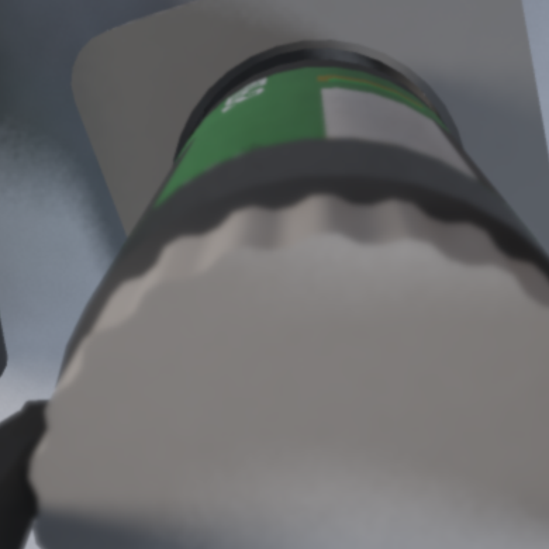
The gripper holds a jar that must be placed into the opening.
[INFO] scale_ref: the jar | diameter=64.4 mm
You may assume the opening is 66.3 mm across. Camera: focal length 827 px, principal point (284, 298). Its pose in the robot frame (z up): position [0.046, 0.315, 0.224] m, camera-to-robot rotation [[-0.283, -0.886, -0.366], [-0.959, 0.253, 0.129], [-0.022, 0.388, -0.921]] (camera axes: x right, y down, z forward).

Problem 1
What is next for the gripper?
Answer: It's lined up and straight, so push it straight in.

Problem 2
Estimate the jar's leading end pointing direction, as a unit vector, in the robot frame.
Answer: [0.00, 0.00, -1.00]

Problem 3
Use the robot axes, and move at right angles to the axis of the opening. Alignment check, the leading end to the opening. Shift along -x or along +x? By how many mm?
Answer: -x, 0.1 mm

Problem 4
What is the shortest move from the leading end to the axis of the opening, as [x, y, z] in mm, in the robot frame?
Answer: [-0.1, 0.0, 0.0]

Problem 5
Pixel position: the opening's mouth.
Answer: (318, 194)

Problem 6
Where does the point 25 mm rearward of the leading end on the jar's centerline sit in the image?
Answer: (321, 239)

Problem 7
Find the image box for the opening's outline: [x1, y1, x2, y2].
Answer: [179, 50, 458, 320]

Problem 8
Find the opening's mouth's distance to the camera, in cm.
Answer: 19.8 cm

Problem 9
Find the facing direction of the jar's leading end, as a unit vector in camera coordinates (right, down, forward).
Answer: [0.02, -0.38, 0.92]

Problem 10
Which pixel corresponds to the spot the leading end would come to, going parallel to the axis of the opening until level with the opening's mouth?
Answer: (318, 193)
